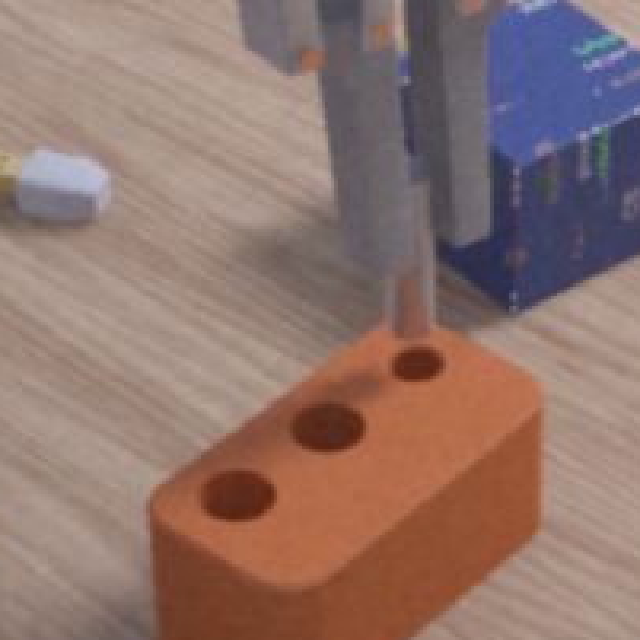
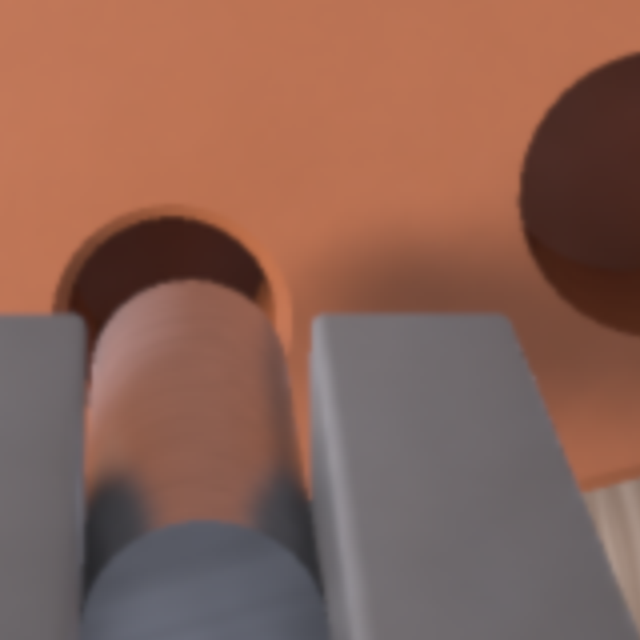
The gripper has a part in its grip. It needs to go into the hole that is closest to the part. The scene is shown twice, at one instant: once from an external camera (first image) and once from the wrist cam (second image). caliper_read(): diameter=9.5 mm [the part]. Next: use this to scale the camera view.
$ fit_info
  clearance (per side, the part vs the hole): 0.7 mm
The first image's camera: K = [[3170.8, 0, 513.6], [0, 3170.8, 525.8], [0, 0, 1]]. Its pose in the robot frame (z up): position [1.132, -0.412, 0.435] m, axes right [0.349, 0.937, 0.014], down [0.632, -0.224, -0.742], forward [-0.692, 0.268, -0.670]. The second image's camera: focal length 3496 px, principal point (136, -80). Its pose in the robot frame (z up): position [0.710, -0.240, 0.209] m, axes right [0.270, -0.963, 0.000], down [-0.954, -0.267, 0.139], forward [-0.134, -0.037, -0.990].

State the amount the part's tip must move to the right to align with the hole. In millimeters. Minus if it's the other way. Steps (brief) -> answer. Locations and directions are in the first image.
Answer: Leading end at (411, 325), hole at (414, 363)
Gap along the axis ≈ 9.9 mm
Pushed straight in, it lands at (411, 364)
Its miss has a component of 3.4 px to the left
Scale that way ≈ 5.01 px/mm
Offset = 3.4 / 5.01 = 0.7 mm
So: 0.7

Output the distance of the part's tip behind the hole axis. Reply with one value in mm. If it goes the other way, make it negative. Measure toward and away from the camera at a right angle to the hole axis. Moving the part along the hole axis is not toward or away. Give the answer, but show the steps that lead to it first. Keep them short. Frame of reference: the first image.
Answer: The first image: leading end at (411, 325), hole at (414, 363)
The second image: leading end at (189, 376), hole at (171, 322)
Let g be the gap along the axis, d the offset away from the first image's camera, and s the offset to the right in the first image
s ≈ -0.7 mm
In the first image it looks 7.5 mm out along the axis: 0.78 g + 0.63 d = 7.5
In the second image it looks 0.8 mm across the axis (right is positive): -0.6 d - 0.8 s = 0.8
Solving: g = 9.9 mm, d = -0.4 mm
So: -0.4
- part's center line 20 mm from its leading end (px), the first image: (410, 244)
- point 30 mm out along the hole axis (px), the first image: (413, 242)
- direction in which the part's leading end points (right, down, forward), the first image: [-0.01, 0.74, 0.67]
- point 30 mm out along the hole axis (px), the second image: (178, 500)
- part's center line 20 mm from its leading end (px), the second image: (196, 501)
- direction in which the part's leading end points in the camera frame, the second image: [0.00, -0.14, 0.99]
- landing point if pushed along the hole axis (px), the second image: (186, 324)
